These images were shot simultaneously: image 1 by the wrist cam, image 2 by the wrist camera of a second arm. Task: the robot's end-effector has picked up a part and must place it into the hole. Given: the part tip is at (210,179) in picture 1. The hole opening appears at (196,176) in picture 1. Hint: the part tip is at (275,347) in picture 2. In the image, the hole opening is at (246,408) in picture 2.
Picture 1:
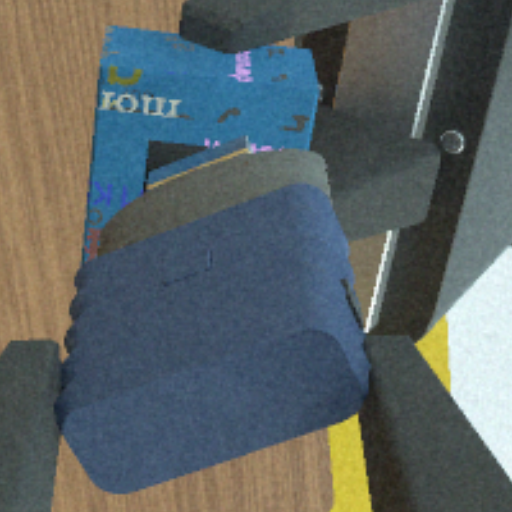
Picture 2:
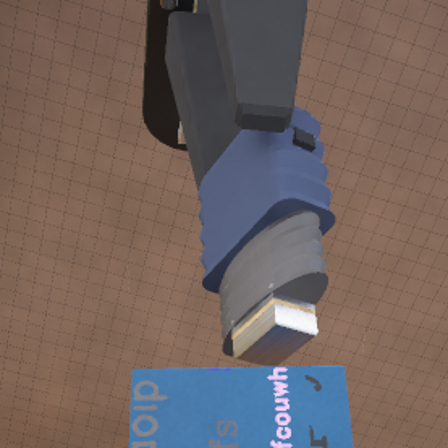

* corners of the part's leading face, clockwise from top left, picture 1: (151,170), (244,135), (269,187), (178,221)
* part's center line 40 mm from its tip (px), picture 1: (211,365)
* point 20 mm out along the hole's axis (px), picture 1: (195,246)
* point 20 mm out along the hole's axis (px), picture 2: (242,312)
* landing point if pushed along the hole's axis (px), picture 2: (278,404)
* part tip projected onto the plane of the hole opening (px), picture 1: (210,141)
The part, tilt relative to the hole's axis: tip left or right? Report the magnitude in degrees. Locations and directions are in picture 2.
right, 2°
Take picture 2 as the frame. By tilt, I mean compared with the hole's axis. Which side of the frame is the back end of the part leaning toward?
Left
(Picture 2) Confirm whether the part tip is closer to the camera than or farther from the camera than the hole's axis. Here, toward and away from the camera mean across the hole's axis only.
closer
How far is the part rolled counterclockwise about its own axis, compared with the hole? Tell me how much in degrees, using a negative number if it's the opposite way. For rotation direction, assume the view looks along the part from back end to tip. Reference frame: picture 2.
31
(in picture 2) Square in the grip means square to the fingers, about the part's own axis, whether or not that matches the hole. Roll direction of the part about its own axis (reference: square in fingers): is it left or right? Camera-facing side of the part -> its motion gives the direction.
right
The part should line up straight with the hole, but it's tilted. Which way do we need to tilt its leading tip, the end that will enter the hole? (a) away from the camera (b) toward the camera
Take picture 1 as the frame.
a
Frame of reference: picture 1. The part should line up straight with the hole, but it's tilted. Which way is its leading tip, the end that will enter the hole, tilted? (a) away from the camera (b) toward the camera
b
